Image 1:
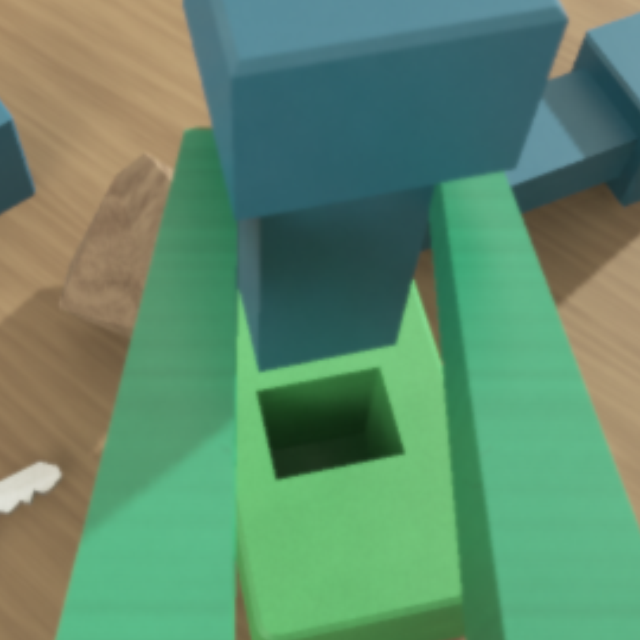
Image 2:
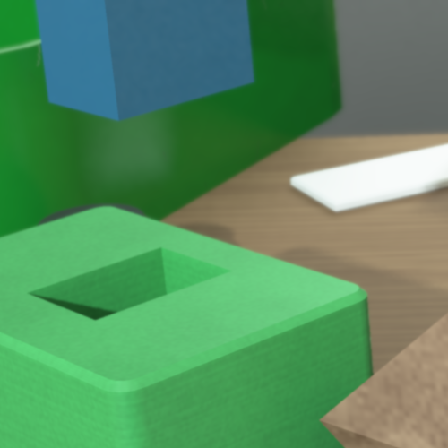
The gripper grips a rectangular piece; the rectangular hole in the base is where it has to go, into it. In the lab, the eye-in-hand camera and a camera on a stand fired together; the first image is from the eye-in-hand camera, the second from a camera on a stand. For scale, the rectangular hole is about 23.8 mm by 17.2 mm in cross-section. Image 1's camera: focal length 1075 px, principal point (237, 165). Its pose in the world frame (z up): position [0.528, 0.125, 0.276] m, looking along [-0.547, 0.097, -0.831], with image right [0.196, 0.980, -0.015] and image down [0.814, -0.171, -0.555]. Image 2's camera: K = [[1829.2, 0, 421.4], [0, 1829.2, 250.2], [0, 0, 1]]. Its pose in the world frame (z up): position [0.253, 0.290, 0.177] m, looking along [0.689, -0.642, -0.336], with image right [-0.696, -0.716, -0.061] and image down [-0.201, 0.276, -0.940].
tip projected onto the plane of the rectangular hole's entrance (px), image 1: (308, 382)

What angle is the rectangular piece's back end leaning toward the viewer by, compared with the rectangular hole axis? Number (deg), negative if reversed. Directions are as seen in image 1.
-0.5
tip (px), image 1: (315, 314)
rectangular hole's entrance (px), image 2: (130, 281)

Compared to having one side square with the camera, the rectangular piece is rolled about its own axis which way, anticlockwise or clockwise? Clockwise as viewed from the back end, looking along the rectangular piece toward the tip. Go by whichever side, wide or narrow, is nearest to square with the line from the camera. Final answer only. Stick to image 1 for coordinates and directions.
anticlockwise

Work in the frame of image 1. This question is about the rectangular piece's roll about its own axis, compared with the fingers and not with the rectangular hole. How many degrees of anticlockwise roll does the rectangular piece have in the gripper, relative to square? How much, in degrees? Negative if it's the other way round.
12.4
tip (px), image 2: (152, 92)
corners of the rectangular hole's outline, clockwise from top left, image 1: (255, 390), (379, 366), (405, 454), (275, 480)
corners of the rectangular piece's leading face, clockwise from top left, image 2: (49, 102), (182, 65), (254, 82), (118, 120)

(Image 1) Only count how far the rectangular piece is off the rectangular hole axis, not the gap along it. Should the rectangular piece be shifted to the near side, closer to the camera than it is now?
Yes

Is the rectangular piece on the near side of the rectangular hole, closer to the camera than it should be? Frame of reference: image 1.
No

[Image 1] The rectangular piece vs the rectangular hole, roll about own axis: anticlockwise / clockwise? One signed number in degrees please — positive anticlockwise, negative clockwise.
0.5
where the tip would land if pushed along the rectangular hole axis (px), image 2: (174, 290)
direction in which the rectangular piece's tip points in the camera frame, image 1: [0.01, 0.56, 0.83]
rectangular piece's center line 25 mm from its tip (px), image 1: (323, 237)

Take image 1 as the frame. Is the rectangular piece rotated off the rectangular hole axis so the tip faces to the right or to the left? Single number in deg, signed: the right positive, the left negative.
0.0

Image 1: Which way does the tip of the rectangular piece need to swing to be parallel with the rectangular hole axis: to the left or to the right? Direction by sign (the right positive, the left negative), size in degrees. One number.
0.0
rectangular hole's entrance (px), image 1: (329, 421)
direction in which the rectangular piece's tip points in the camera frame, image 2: [0.06, 0.94, 0.34]
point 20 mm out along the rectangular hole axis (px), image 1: (336, 379)
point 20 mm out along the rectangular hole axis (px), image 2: (113, 148)
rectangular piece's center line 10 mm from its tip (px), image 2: (144, 19)

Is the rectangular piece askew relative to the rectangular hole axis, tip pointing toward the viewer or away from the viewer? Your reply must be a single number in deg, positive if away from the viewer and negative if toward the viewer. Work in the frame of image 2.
0.5
